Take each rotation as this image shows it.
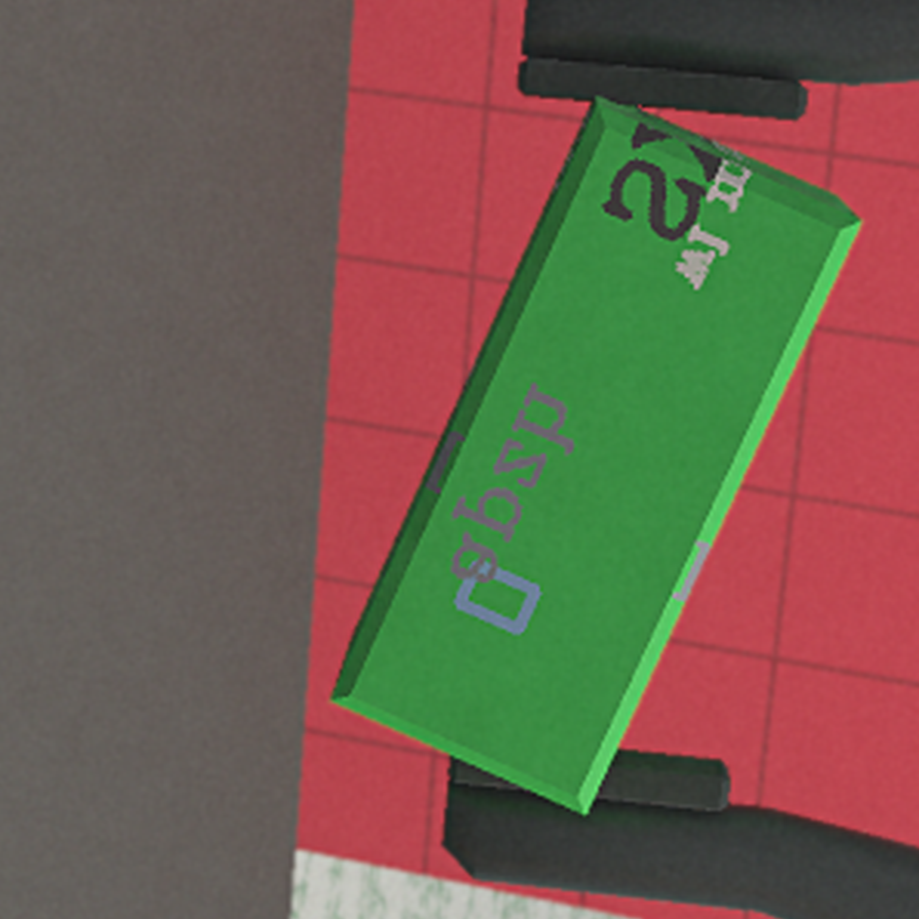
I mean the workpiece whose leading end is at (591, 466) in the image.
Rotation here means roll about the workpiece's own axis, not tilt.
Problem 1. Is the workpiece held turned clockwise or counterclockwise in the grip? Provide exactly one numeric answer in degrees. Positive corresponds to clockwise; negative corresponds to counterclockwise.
18
